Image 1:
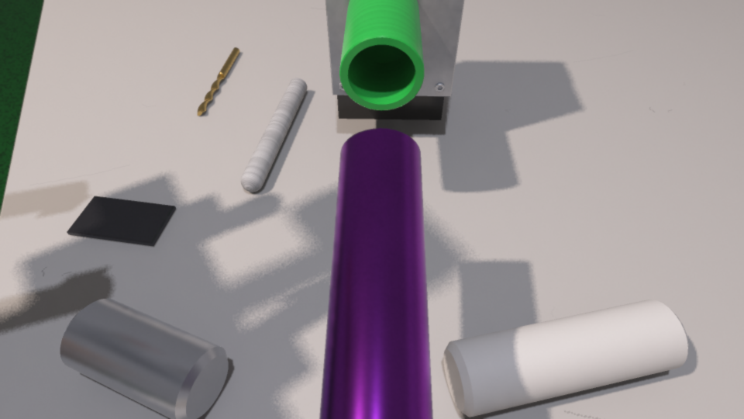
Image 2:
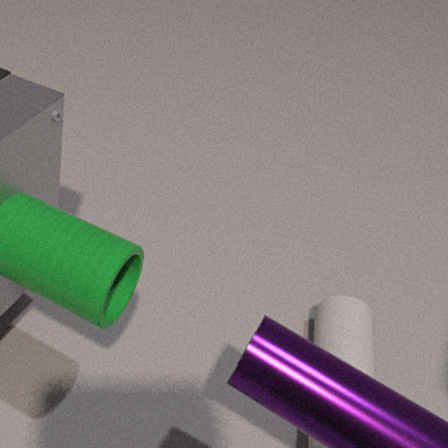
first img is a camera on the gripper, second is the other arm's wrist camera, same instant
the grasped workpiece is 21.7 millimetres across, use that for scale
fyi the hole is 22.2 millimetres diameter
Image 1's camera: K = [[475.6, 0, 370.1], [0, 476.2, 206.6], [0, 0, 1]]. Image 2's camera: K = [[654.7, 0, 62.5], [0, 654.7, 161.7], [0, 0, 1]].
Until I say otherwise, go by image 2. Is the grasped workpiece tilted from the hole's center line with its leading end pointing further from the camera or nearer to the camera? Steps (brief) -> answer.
If it were straight, the grasped workpiece would be seen about 85° from end-on
It's seen about 91° from end-on
Its rear end leans 91 - 85 = 6° further from the camera, so its leading end points nearer to the camera
=> nearer

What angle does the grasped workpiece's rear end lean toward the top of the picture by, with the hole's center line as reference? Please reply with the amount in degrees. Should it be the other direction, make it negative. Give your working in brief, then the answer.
Leading end at [245, 348]
30 mm back along its center line: [351, 413]
If it were straight, that would be at [357, 404]
The difference has a component of 10.8 px toward the bottom of the picture
At about 3.91 px/mm, that's 10.8 / 3.91 = 2.8 mm
Its rear end leans asin(2.8 / 30) = 5° that way, so its leading end points toward the top of the picture
=> -5
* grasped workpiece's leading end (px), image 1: [380, 156]
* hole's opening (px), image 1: [381, 76]
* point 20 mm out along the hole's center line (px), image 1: [380, 113]
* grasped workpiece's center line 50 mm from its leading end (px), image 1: [377, 338]
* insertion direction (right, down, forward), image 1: [0.03, -0.74, 0.67]
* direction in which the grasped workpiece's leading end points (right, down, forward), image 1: [0.02, -0.83, 0.56]
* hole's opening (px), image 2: [122, 287]
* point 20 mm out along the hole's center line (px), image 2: [182, 317]
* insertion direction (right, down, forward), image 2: [-0.83, -0.35, 0.43]
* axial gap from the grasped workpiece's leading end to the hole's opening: 39.1 mm
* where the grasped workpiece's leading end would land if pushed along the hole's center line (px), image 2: [122, 287]
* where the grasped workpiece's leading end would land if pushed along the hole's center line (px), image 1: [382, 76]
